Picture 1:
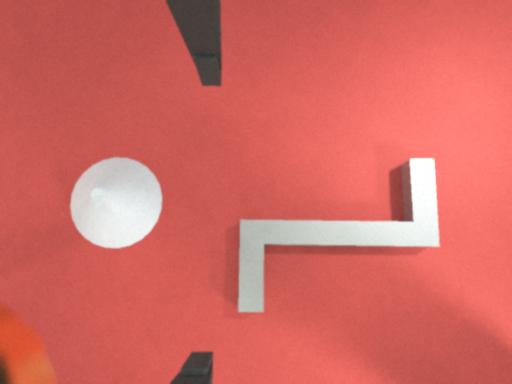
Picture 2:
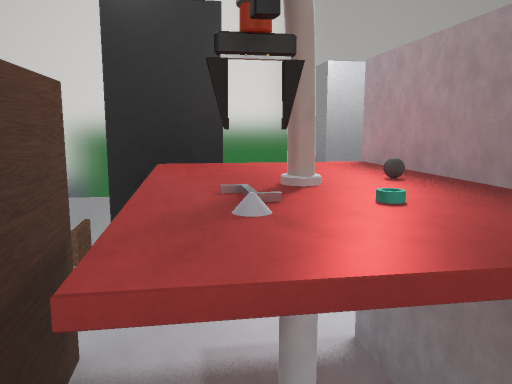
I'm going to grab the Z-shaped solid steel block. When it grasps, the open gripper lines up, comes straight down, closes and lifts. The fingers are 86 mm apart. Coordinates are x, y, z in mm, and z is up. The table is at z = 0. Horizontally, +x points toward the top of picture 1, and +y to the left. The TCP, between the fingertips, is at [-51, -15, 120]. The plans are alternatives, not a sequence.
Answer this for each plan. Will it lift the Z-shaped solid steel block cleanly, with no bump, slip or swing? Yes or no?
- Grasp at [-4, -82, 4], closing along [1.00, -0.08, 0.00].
No
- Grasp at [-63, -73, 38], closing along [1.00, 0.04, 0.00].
No
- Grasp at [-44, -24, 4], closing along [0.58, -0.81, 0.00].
No
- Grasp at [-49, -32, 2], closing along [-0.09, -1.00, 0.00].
No
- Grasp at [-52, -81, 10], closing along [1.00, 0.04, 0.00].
Yes
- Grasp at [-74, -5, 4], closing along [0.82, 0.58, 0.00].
No
